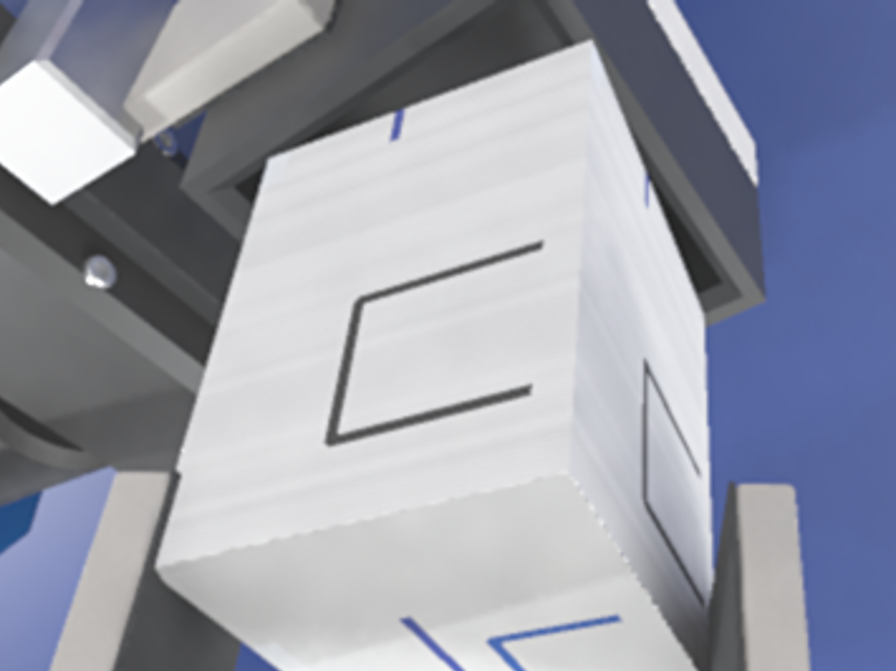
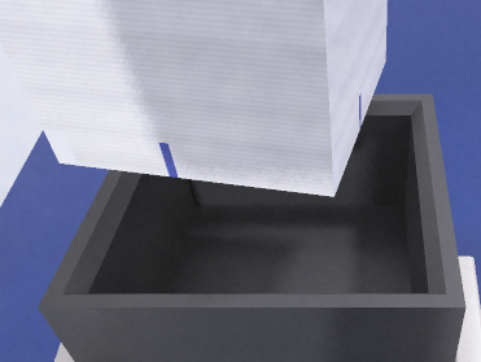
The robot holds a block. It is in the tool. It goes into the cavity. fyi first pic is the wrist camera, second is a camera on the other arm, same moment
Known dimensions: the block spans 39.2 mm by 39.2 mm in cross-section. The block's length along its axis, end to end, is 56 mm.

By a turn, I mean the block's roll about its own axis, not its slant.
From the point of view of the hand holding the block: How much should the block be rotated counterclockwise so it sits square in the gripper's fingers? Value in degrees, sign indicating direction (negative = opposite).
-21
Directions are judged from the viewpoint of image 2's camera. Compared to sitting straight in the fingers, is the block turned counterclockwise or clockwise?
Counterclockwise
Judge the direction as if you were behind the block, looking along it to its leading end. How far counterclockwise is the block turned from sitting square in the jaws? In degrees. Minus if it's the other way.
+21
